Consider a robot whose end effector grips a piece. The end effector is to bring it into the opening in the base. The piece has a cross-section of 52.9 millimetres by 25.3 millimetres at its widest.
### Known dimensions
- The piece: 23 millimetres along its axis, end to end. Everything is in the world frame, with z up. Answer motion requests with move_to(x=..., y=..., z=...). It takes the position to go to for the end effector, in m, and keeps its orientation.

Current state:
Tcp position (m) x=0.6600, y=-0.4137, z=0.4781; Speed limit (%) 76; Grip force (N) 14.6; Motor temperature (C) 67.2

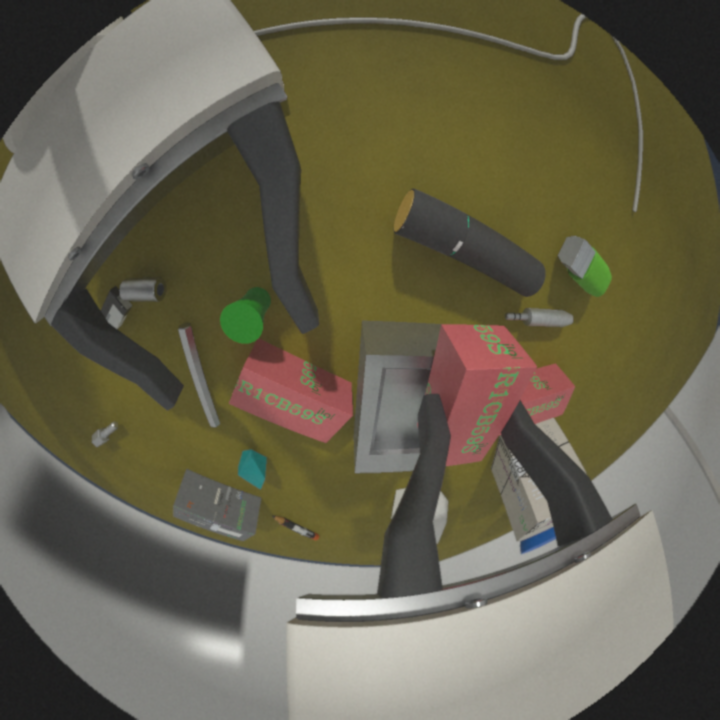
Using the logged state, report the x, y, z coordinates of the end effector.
x=0.6600, y=-0.4137, z=0.4781
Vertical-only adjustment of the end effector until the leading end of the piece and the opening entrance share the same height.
move_to(x=0.6600, y=-0.4137, z=0.4755)
